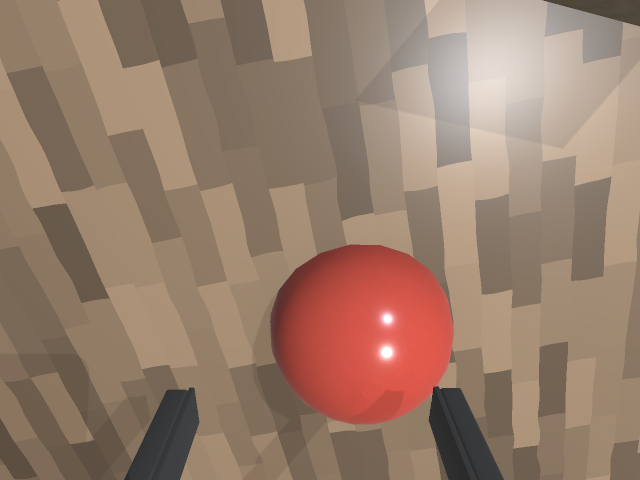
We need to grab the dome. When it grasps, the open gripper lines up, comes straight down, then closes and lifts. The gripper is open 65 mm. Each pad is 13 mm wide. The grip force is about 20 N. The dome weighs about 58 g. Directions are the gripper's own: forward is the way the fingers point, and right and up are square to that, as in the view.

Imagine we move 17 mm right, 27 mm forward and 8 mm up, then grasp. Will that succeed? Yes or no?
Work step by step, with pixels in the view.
Open fingertips: [269, 324] and [463, 324]
Their height above the table: 23 mm
Way in: clear.
The fingers overlap it by 12 mm from their tips.
They meet a corner or a slope.
That's too steep for friction to hold.
Answer: No
